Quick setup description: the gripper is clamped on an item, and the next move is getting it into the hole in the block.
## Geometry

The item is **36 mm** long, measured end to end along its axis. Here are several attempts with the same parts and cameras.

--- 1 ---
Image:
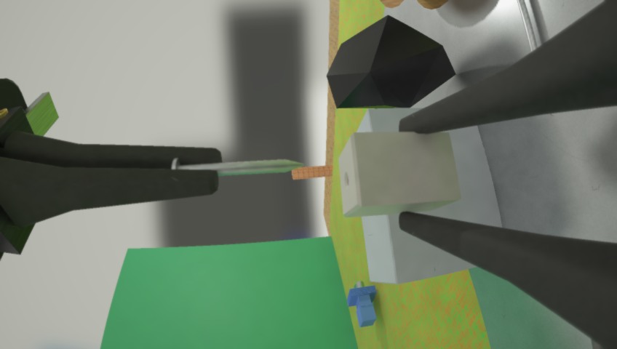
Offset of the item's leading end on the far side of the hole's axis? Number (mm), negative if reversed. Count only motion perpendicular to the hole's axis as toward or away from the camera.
-4.9
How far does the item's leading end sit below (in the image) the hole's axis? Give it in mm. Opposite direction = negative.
-4.9

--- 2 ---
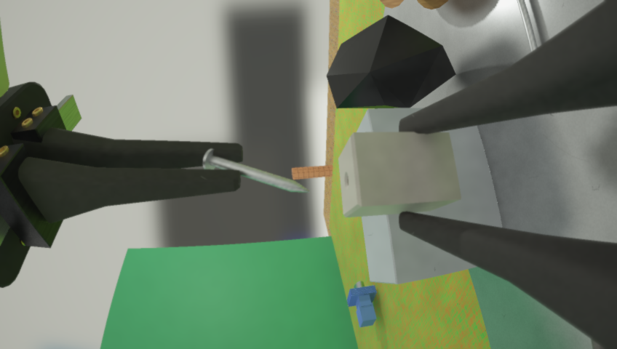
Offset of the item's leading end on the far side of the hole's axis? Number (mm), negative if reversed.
+1.1
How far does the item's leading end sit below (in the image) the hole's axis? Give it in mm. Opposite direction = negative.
+2.8

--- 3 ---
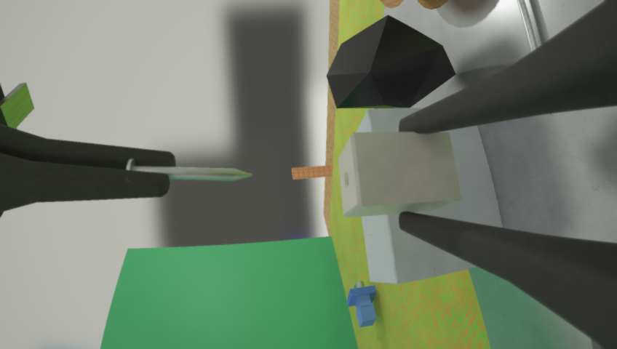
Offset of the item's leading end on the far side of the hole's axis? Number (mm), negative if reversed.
-2.4
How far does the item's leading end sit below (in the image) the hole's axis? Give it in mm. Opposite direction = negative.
-2.6

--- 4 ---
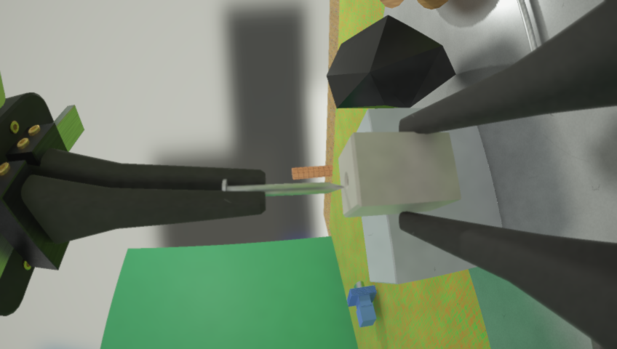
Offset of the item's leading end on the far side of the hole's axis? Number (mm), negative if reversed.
+3.4
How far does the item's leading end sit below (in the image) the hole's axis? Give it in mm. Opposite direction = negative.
+1.9

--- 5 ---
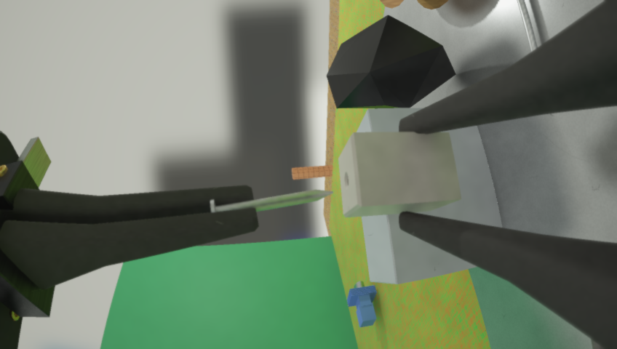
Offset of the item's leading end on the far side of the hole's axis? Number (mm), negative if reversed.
+3.4
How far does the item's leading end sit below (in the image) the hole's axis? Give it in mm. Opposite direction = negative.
+3.3

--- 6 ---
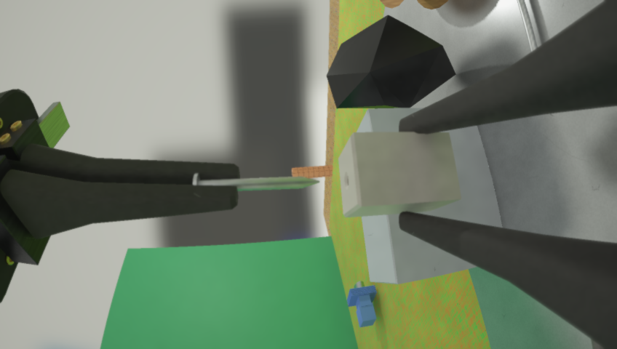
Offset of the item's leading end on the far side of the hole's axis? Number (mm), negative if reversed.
0.0
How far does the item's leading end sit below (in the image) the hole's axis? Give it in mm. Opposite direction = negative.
0.0

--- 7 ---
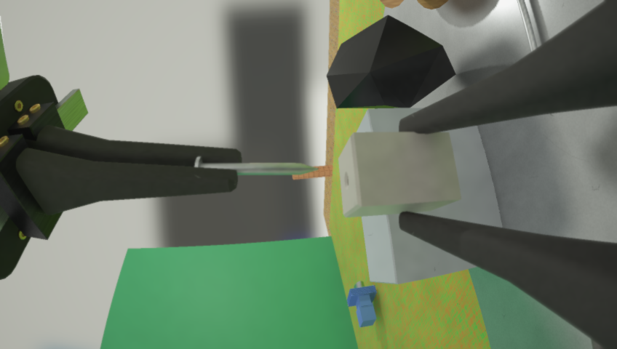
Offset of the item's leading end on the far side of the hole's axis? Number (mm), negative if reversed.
+1.0
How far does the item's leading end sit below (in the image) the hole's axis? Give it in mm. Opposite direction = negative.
-3.7

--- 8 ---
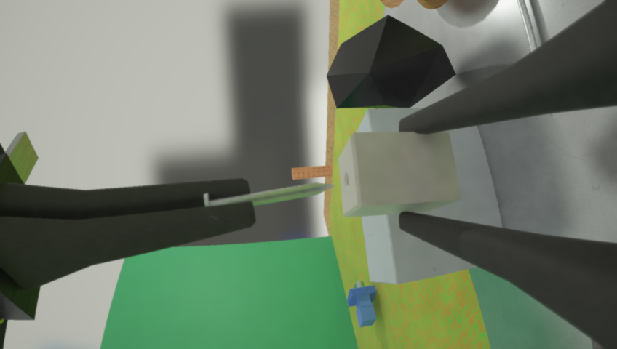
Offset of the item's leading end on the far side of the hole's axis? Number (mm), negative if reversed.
-1.6
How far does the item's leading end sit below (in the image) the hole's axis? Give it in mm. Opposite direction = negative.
+1.3
